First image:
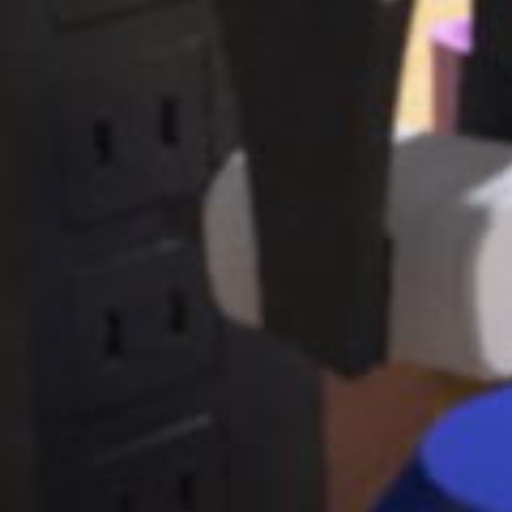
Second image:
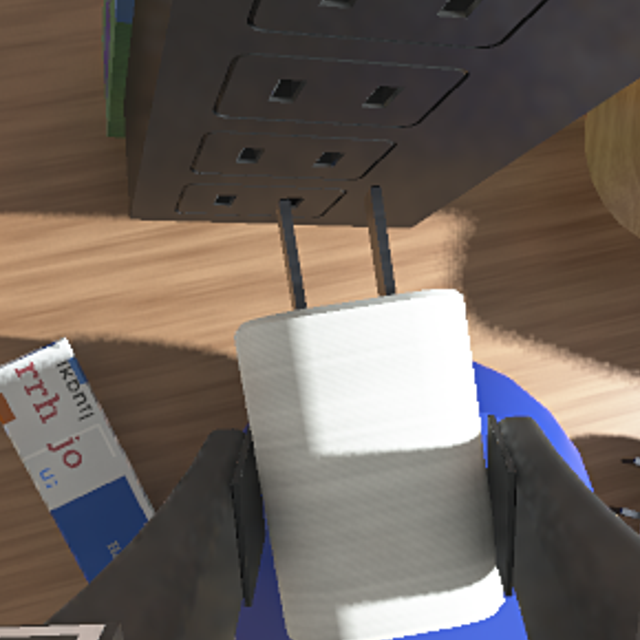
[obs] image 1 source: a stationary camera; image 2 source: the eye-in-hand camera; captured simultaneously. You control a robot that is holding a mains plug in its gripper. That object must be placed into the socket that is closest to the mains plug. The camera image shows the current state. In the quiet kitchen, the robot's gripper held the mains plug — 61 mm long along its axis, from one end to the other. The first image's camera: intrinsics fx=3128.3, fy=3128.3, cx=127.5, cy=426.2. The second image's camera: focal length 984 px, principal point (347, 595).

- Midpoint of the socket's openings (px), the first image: (136, 133)
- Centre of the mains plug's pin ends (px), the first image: (190, 198)
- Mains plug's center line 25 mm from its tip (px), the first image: (328, 225)
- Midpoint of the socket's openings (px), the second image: (335, 94)
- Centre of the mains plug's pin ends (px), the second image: (327, 196)
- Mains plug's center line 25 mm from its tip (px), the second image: (355, 378)
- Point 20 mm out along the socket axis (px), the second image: (338, 255)
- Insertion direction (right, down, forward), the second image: [-0.02, -0.99, -0.16]
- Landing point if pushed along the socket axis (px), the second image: (325, 113)
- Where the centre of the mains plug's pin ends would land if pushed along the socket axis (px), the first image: (141, 184)
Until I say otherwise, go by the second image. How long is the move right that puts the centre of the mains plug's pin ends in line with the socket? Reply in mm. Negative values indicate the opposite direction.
1.4
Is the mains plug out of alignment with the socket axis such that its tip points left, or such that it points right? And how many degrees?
8° left
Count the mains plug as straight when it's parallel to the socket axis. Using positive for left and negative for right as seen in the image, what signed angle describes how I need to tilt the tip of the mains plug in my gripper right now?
-8°
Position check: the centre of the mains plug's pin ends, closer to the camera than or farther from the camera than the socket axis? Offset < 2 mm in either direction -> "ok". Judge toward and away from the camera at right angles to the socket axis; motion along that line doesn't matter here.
Farther
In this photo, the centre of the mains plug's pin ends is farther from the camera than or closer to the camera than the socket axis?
Farther
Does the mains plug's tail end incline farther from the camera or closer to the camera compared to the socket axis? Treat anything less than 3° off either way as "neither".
neither
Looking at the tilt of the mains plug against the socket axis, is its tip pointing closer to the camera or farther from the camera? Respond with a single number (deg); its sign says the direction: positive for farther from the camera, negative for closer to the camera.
-2
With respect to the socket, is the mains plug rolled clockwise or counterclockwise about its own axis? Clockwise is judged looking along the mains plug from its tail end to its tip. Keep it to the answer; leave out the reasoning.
Counterclockwise
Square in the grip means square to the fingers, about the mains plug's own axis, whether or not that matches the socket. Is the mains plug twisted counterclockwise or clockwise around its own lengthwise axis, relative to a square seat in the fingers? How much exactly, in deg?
9° clockwise
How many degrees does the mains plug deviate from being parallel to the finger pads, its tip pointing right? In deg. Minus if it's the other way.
-7
